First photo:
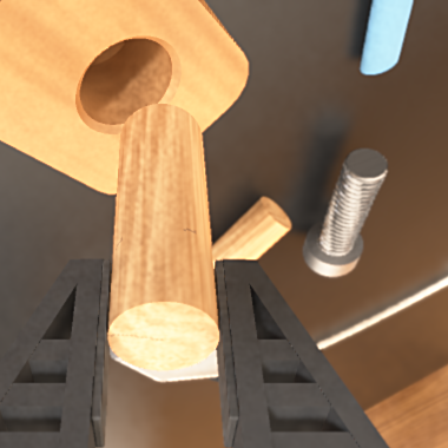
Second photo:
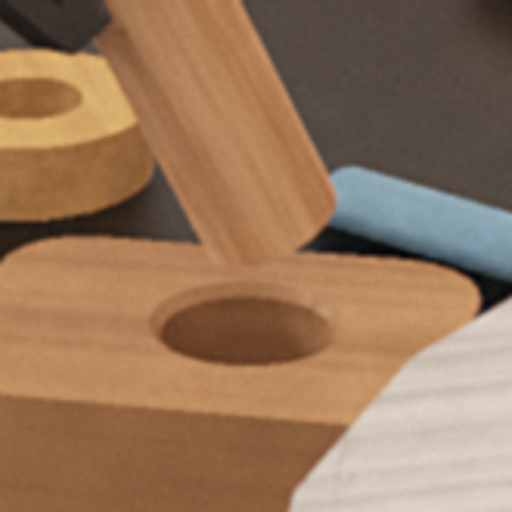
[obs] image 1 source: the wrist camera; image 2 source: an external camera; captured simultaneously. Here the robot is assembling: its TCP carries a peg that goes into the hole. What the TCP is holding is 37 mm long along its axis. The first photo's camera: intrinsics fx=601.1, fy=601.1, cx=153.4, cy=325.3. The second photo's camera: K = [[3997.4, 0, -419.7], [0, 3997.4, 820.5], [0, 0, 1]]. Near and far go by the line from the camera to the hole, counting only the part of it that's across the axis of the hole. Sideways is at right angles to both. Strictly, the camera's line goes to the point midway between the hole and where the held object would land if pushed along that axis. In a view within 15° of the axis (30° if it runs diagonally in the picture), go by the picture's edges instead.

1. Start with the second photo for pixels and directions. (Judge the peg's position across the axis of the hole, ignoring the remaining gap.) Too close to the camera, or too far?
Too close.
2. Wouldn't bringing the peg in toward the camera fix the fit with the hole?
No
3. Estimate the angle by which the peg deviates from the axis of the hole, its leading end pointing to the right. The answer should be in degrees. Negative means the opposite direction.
25.2
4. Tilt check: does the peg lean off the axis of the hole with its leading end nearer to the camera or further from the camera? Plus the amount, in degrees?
7.5 degrees further
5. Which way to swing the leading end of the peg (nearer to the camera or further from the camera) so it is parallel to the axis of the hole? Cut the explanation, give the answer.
nearer
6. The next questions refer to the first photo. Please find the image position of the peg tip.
(161, 141)
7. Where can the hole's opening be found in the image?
(129, 88)
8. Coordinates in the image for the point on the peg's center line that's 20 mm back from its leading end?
(162, 232)
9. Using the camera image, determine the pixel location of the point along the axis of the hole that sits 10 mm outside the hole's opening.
(155, 133)
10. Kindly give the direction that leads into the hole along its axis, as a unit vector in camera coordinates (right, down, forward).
[-0.40, -0.81, 0.42]
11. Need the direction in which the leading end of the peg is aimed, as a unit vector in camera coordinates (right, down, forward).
[0.00, -0.77, 0.63]
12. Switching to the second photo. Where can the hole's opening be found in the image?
(246, 322)
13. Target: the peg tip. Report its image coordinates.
(272, 224)
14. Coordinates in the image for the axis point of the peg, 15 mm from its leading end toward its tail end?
(201, 87)
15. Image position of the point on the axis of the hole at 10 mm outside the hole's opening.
(249, 219)
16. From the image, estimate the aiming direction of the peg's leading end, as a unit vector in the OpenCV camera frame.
[0.49, 0.70, 0.51]
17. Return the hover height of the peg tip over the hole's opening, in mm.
10.0
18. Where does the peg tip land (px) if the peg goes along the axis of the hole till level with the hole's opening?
(269, 327)
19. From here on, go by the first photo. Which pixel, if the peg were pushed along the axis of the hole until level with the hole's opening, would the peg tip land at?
(134, 97)
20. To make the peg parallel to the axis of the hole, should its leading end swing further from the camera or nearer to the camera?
nearer
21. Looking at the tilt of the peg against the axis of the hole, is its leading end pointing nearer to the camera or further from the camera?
further
